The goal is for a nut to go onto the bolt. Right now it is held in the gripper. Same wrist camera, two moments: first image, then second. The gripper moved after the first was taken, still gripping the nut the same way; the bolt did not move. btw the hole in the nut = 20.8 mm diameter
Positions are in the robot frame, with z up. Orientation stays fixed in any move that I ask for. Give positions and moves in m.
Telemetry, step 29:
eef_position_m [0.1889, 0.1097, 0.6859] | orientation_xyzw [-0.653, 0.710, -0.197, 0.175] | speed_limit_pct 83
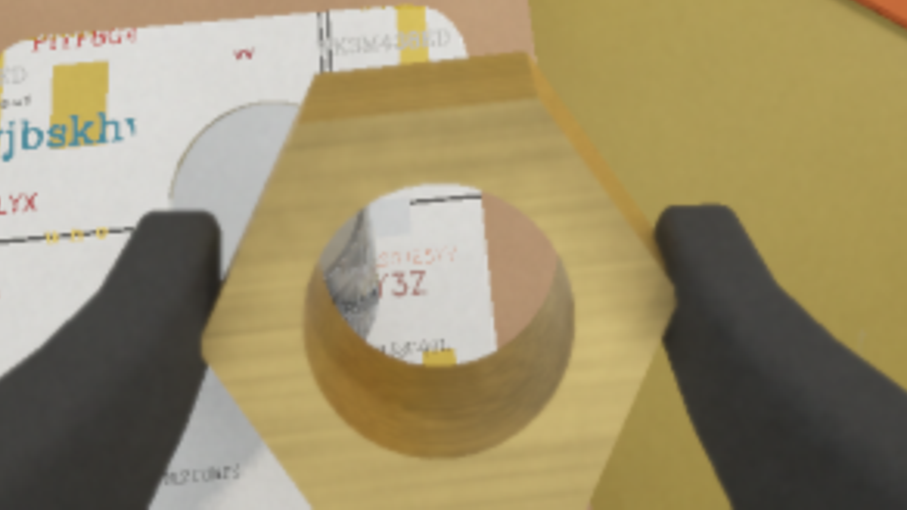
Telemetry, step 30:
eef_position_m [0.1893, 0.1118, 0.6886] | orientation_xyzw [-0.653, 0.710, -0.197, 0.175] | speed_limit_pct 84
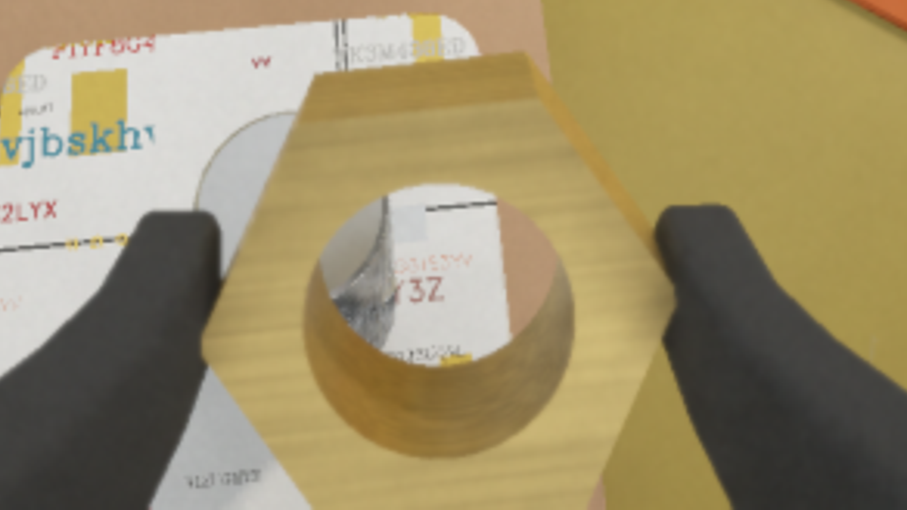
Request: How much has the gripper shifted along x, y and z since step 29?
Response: [0.0004, 0.0021, 0.0027]

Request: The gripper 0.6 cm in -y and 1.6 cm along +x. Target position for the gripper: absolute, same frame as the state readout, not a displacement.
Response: [0.2053, 0.1058, 0.6886]
